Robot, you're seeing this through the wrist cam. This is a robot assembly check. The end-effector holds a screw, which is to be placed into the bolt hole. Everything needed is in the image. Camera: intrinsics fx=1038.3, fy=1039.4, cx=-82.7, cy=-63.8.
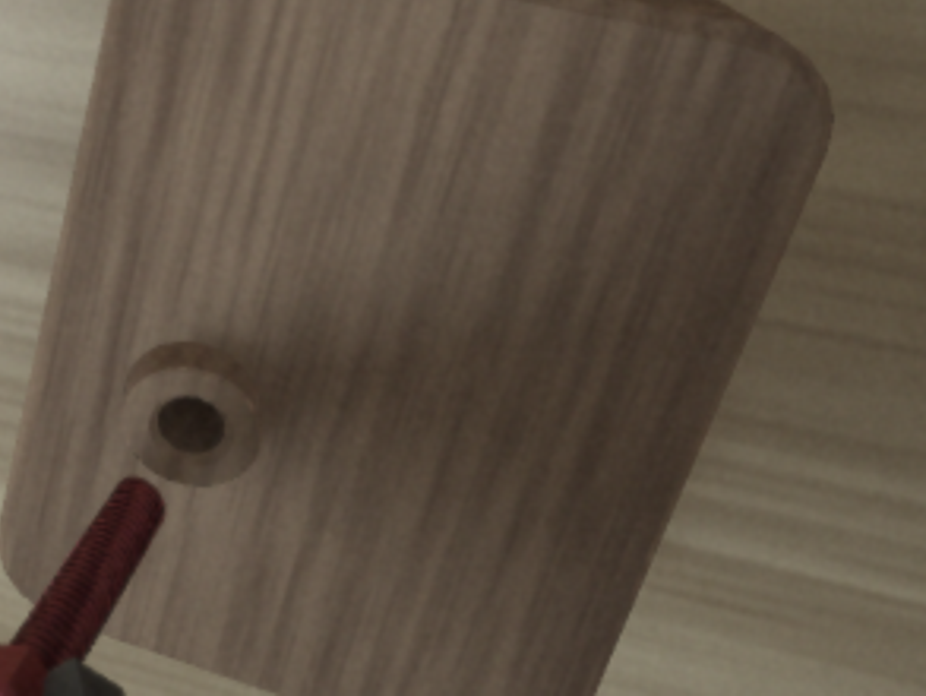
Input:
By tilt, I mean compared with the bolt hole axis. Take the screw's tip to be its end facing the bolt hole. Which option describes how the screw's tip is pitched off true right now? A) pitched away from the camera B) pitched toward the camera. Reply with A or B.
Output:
A
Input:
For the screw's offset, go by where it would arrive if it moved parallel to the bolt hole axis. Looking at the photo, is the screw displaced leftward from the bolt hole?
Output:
Yes
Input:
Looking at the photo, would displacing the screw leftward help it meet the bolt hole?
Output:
No
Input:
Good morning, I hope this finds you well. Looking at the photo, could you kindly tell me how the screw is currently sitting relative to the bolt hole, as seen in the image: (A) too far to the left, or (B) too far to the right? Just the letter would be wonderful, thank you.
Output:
A
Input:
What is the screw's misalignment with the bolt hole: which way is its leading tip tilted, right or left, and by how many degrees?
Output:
Right, 17 degrees
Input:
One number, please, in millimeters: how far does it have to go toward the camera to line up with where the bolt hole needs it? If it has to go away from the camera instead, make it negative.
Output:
+8.1 mm
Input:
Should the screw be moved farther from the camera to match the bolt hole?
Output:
No
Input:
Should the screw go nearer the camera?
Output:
Yes
